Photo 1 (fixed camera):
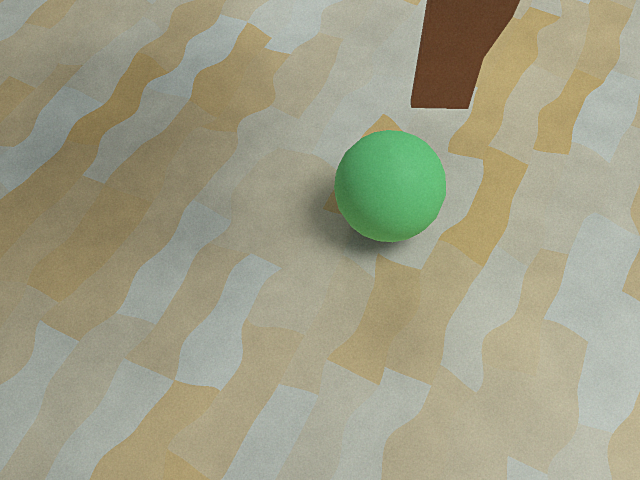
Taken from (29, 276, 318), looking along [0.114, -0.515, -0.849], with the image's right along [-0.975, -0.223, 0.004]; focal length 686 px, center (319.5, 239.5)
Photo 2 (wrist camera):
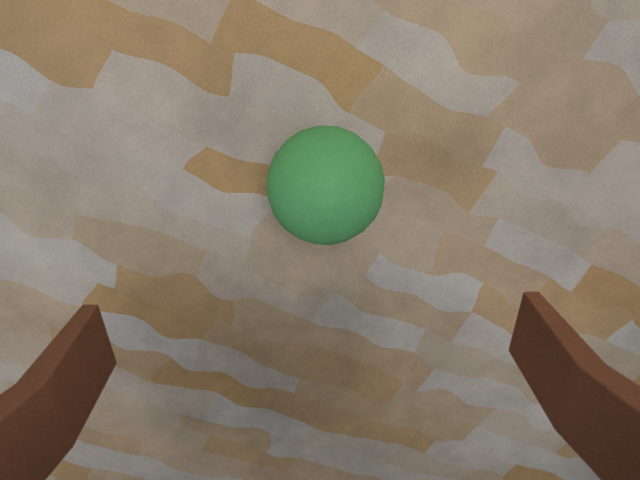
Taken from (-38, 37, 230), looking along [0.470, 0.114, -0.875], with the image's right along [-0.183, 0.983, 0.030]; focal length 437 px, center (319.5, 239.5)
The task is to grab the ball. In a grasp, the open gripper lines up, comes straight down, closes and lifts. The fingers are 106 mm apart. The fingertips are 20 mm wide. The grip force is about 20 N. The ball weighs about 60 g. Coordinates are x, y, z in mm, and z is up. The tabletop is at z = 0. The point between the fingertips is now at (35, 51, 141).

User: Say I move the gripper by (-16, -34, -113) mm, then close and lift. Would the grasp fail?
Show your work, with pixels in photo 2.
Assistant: Open fingertips: (127, 133) and (357, 128)
Their height above the table: 28 mm
Way in: a finger hits the ball at (361, 159).
Answer: Yes.
